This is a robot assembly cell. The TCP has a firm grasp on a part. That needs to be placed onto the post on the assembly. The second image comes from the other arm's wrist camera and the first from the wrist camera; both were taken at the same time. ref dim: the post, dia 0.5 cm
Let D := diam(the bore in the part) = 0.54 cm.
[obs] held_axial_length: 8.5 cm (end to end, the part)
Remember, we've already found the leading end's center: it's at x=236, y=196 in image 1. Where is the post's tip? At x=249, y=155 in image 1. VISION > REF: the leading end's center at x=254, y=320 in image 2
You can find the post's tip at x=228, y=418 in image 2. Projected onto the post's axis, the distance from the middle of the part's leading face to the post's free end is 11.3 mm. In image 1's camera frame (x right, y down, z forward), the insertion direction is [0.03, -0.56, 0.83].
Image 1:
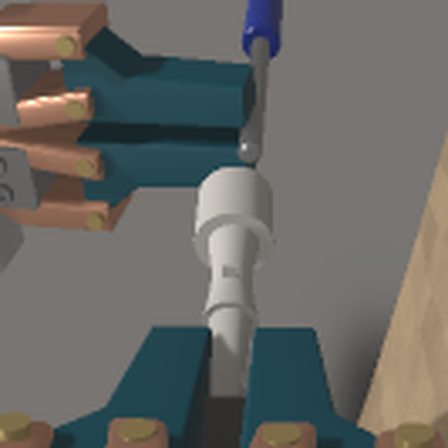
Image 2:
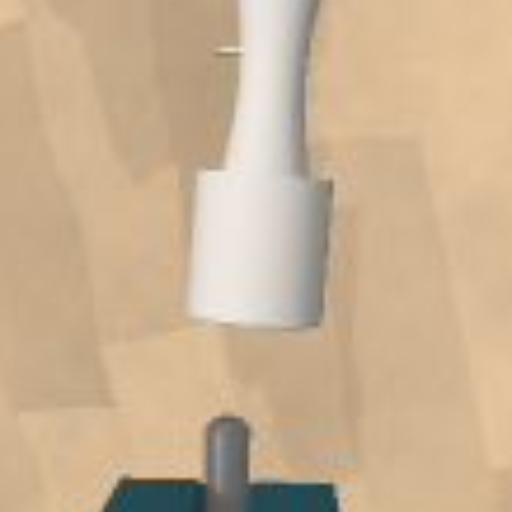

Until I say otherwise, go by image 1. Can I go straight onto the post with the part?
No. Tilt the part's rear end 2 degrees to the left and 3 degrees nearer to the camera, pivoting on its leading end. Shift the part 1.9 mm to the right and 3.2 mm nearer to the camera. Then slide it straight on.
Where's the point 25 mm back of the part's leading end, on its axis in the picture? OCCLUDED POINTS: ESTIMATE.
x=232, y=279
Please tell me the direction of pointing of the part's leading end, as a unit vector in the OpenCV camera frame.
[0.00, -0.61, 0.79]
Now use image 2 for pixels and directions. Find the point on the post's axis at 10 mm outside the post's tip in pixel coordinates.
x=229, y=328
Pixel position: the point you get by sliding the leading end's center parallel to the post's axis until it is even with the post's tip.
x=252, y=423
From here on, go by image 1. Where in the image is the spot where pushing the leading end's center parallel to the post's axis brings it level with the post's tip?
x=239, y=167
